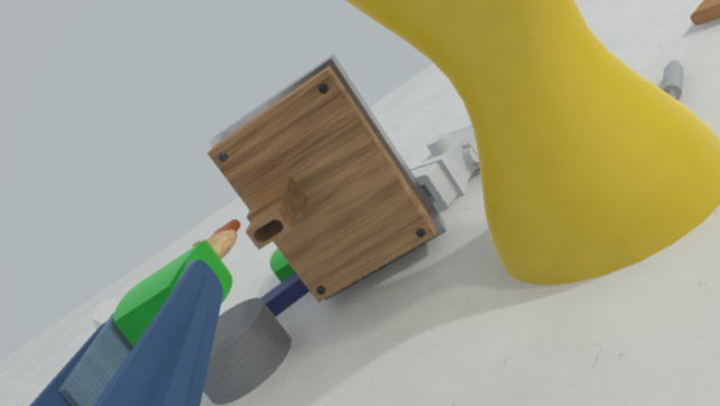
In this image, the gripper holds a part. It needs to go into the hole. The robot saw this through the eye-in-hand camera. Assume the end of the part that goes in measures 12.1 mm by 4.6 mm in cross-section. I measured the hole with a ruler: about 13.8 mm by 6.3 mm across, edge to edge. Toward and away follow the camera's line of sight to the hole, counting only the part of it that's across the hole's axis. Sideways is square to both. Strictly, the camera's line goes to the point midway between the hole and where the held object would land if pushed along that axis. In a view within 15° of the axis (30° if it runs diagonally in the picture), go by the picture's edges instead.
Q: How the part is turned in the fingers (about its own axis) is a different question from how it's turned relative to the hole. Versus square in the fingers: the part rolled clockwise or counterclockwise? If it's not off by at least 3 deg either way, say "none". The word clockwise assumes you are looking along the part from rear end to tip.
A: none
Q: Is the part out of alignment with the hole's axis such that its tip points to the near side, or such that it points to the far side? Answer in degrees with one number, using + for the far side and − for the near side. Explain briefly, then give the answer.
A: If it were straight, the part would be seen about 25° from end-on
It's seen about 19° from end-on
Its rear end leans 25 - 19 = 6° to the near side, so its tip points to the far side
Final answer: 6
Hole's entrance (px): (268,231)
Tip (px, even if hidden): (228,227)
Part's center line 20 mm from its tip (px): (218,241)
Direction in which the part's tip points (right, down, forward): [0.08, -0.24, 0.97]
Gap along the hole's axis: 5.5 mm
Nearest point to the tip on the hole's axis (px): (266,236)
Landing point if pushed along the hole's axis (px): (231,223)
